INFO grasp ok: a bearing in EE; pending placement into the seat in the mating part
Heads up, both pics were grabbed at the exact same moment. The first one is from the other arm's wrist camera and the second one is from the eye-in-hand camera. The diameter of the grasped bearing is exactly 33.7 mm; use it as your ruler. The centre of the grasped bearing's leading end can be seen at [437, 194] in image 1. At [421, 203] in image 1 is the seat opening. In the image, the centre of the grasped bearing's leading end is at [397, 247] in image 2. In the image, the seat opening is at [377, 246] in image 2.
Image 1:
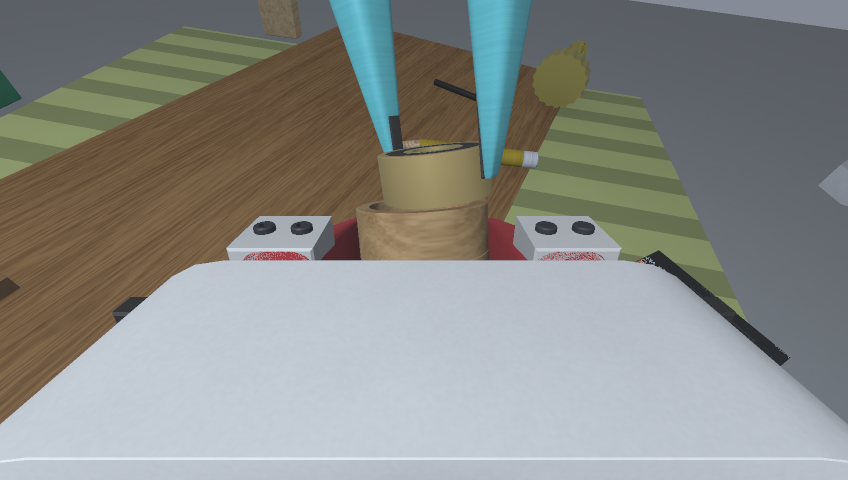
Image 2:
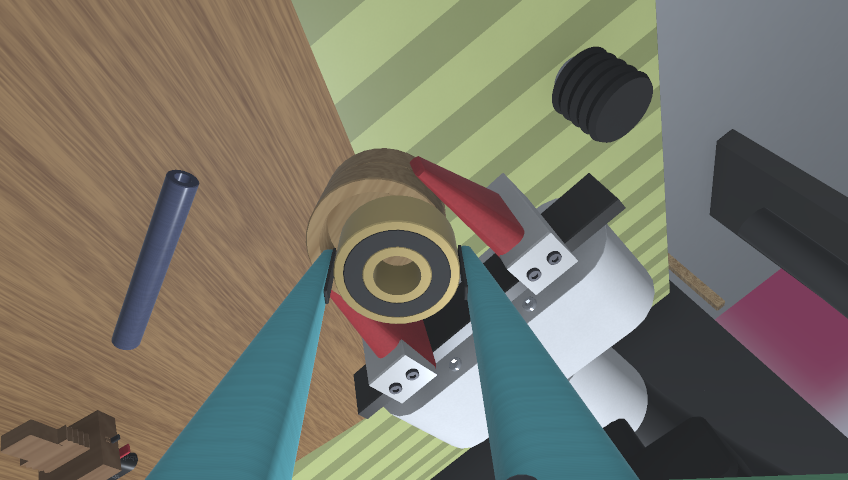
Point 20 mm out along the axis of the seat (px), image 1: [418, 139]
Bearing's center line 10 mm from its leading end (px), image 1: [434, 162]
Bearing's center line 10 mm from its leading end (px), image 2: [397, 267]
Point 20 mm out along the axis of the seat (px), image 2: [370, 279]
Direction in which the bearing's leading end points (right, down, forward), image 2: [-0.03, -0.52, 0.85]
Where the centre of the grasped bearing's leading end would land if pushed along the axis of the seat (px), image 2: [398, 243]
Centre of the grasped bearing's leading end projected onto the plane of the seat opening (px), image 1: [438, 203]
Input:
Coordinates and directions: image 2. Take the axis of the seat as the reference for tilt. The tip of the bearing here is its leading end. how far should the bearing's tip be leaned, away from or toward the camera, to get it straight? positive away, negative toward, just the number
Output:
+6.1°
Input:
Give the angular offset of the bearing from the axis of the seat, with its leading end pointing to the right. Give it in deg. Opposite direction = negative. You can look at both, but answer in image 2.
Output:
-2.7
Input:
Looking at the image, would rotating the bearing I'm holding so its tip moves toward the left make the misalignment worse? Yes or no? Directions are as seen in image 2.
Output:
Yes
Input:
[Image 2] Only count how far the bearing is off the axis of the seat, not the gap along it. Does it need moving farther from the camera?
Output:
Yes.
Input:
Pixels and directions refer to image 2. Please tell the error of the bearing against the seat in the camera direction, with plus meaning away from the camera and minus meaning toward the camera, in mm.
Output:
-1.9 mm
